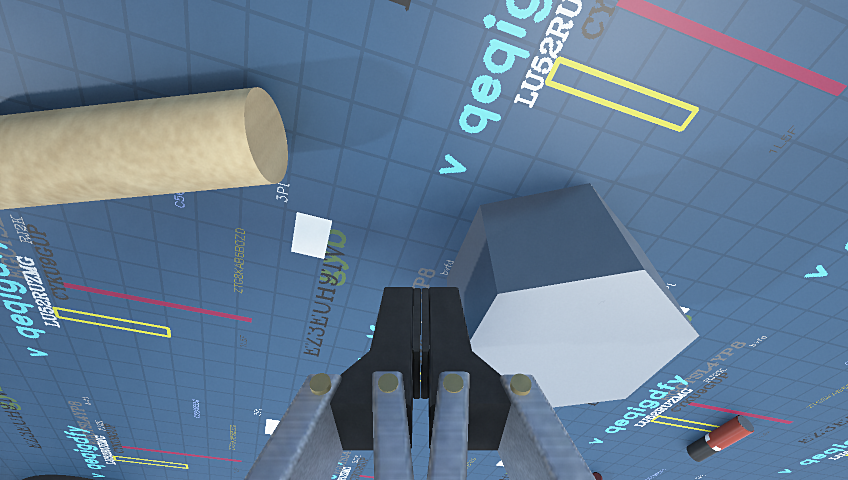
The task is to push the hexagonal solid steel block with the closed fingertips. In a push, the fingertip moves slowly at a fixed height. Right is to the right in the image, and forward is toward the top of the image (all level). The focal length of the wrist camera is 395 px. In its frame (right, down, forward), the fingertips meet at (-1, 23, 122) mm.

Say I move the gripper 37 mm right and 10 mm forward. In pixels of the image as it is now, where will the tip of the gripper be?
(545, 290)

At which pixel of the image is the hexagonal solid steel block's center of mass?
(553, 302)

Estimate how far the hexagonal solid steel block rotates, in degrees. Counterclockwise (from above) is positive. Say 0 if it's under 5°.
-24

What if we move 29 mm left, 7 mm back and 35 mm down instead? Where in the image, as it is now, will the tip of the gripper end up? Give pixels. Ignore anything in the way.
(346, 255)

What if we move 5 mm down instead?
(421, 300)

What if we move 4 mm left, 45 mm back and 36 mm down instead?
(413, 317)

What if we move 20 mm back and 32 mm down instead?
(422, 283)

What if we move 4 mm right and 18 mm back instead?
(433, 348)

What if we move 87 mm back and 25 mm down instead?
(422, 389)
